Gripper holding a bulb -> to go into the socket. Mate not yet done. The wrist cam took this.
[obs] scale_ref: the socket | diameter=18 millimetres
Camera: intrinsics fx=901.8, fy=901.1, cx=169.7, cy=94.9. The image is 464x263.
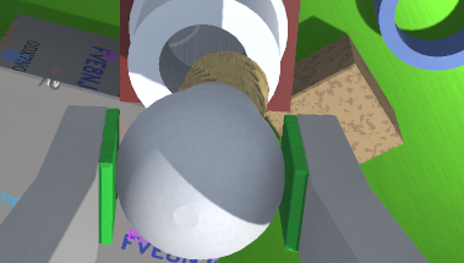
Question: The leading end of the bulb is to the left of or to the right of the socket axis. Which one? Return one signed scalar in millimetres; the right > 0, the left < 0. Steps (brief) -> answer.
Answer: Leading end at (226, 88), socket at (203, 66)
Gap along the axis ≈ 5.7 mm
Pushed straight in, it lands at (227, 76)
Its miss has a component of 24.7 px to the right
Scale that way ≈ 5.0 px/mm
Offset = 24.7 / 5.0 = 4.9 mm
Final answer: 4.9

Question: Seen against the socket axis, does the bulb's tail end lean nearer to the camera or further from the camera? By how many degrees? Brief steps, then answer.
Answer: Leading end at (226, 88)
30 mm back along its center line: (204, 160)
If it were straight, that would be at (221, 168)
The difference has a component of 6.6 px nearer to the camera
At about 5.19 px/mm, that's 6.6 / 5.19 = 1.3 mm
Its tail end leans asin(1.3 / 30) = 2° that way, so its leading end points further from the camera
Final answer: nearer, 2 degrees

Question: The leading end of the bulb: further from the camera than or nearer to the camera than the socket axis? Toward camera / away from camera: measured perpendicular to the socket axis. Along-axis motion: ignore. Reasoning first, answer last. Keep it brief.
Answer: Leading end at (226, 88), socket at (203, 66)
Gap along the axis ≈ 5.7 mm
Pushed straight in, it lands at (227, 76)
Its miss has a component of 7.8 px further from the camera
Scale that way ≈ 4.52 px/mm
Offset = 7.8 / 4.52 = 1.7 mm
Final answer: further
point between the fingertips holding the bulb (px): (199, 149)
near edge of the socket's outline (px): (207, 24)
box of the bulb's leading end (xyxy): [187, 51, 266, 124]
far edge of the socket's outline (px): (200, 105)
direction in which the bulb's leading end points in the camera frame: [0.18, -0.40, 0.90]
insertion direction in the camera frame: [0.08, -0.45, 0.89]
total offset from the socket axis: 5.2 mm
